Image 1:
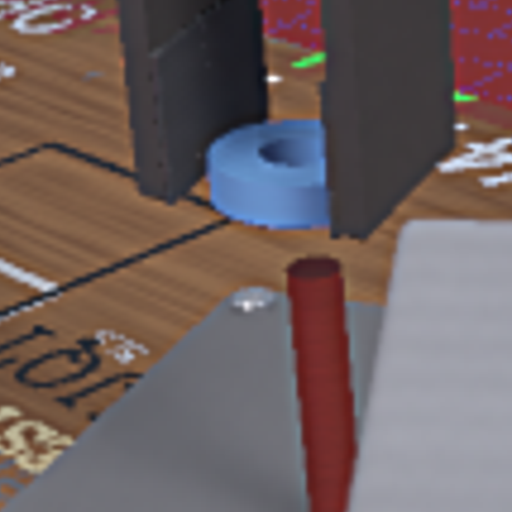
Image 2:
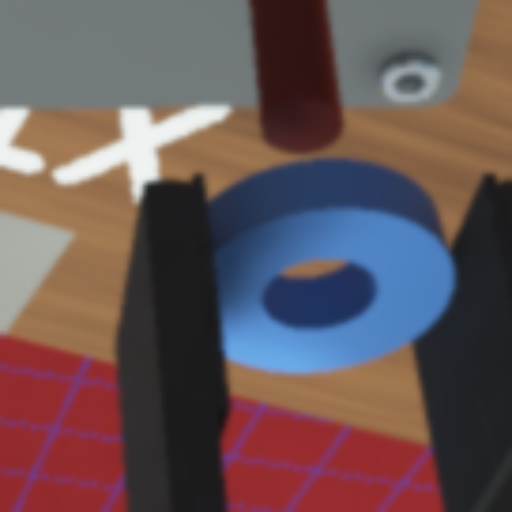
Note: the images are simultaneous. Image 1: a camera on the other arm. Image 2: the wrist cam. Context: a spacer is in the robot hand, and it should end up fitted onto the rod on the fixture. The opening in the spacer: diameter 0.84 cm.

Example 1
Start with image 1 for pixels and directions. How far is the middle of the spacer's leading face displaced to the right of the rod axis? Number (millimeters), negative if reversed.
-1
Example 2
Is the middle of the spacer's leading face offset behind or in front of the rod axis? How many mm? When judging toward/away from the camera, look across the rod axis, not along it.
2 mm in front
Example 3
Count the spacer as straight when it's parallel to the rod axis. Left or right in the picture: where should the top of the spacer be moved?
Left
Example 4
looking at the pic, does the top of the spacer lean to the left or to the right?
right
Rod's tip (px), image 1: (313, 267)
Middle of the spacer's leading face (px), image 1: (297, 195)
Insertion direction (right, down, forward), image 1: [0.04, 0.92, 0.38]
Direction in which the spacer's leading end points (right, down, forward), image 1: [-0.03, 0.92, 0.38]
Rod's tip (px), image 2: (302, 127)
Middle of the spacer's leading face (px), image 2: (309, 242)
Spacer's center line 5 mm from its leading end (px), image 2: (319, 294)
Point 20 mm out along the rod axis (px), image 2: (326, 337)
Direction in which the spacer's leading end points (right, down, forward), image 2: [0.00, -0.74, 0.67]
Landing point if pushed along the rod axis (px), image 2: (298, 146)
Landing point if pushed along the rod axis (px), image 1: (304, 275)
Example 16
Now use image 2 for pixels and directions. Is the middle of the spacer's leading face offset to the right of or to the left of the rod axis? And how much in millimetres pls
0 mm
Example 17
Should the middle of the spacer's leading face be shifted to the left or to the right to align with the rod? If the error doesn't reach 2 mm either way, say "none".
none
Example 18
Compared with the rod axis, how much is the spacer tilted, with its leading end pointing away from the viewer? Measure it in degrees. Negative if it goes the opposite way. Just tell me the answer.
1
